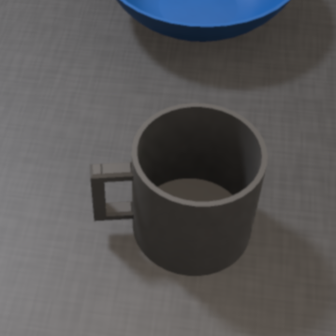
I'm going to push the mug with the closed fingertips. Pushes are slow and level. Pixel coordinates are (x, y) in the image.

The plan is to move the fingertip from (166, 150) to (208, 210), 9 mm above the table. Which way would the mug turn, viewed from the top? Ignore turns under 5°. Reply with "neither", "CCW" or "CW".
CW
